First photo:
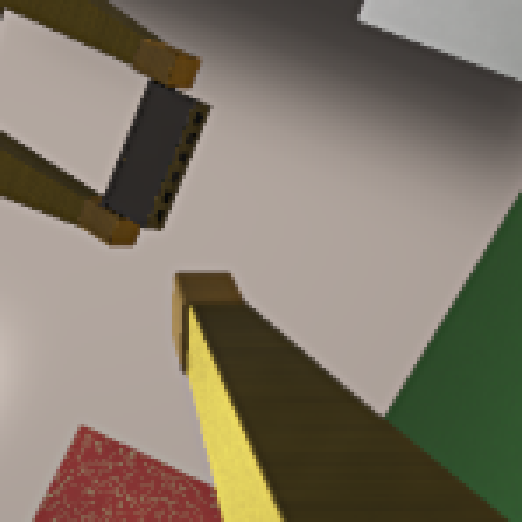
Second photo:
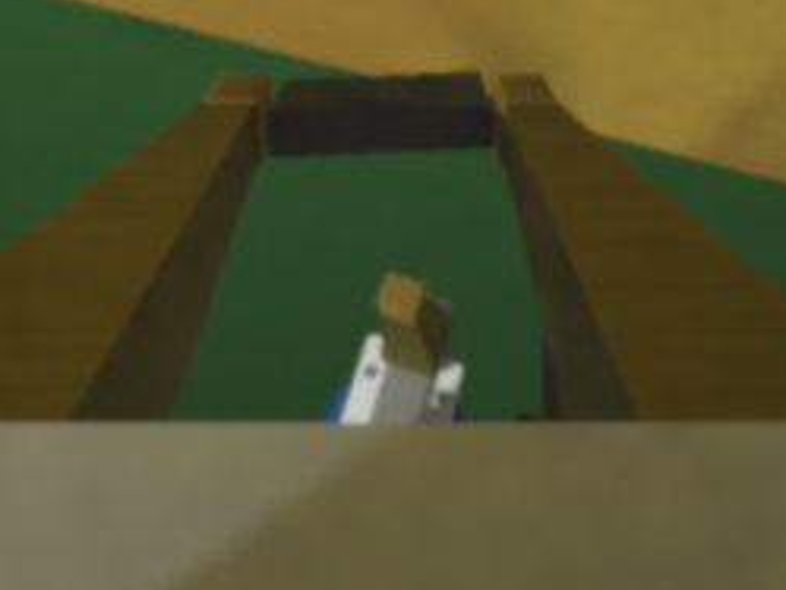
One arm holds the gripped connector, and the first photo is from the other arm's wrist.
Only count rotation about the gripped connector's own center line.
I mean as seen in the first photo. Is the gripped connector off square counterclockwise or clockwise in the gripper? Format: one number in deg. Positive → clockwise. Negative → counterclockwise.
+3

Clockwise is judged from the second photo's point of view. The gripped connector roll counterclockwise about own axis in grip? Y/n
yes

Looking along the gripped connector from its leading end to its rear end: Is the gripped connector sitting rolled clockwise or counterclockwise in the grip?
clockwise

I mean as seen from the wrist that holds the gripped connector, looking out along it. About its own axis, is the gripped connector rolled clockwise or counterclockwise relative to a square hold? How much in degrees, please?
3° counterclockwise
